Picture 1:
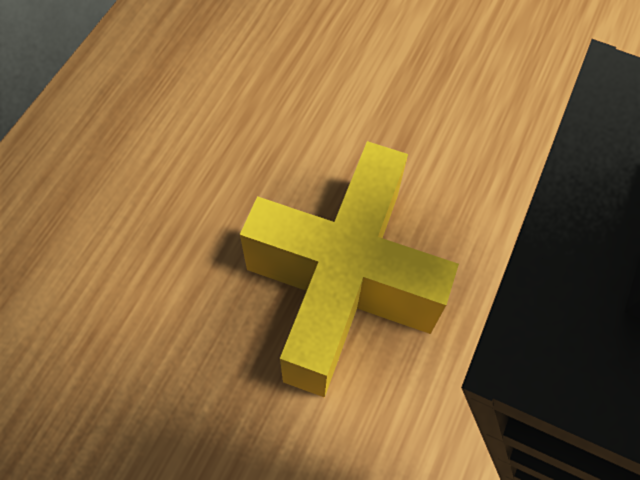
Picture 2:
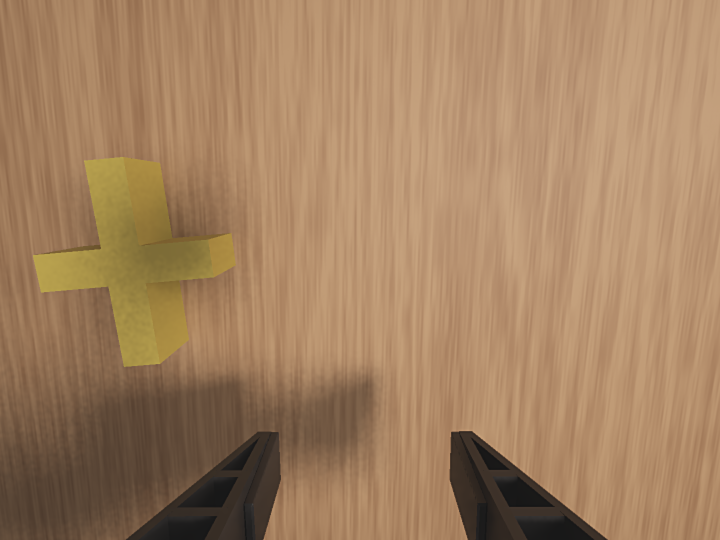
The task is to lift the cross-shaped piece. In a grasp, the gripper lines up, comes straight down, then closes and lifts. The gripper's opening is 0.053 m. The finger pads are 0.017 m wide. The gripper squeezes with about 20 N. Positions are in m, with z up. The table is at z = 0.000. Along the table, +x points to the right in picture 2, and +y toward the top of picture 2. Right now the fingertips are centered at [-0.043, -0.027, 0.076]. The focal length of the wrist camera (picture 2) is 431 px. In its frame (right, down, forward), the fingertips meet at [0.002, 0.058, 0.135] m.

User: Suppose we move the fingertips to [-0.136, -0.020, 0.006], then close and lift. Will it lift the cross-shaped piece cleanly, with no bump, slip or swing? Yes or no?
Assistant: Yes

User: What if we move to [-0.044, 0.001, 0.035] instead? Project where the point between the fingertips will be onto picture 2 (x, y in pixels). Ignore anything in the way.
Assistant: [360, 327]

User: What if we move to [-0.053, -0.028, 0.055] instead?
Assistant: [336, 422]

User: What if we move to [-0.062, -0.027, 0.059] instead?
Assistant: [311, 425]
